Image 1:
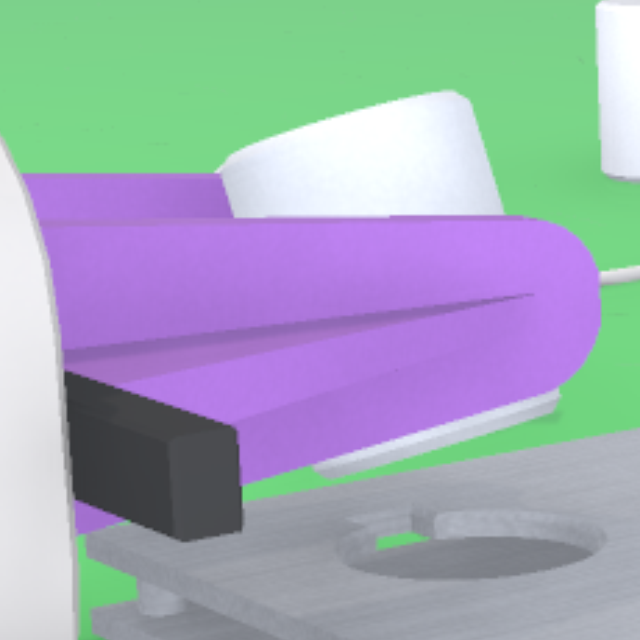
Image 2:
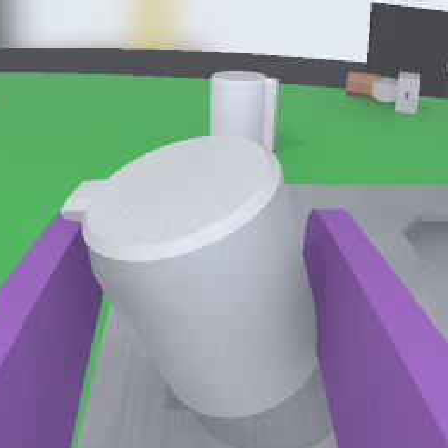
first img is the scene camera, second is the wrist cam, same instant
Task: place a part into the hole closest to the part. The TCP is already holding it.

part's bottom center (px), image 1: (441, 445)
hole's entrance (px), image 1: (470, 543)
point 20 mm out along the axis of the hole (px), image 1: (461, 349)
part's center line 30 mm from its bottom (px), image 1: (353, 160)
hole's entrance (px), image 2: (269, 390)
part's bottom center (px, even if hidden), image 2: (243, 353)
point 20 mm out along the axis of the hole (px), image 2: (279, 303)
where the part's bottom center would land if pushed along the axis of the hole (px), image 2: (240, 390)
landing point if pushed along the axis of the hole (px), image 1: (446, 534)
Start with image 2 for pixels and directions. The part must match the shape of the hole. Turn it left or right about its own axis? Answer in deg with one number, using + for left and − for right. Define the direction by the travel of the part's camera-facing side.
-20
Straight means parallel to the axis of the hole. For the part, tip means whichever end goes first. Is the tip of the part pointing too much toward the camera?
No
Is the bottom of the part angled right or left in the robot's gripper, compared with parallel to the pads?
right
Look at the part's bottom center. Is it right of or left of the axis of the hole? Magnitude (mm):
left, 4.9 mm
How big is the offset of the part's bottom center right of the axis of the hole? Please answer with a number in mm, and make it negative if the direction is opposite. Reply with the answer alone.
-4.9
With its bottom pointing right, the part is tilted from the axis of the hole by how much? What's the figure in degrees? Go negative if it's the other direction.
16
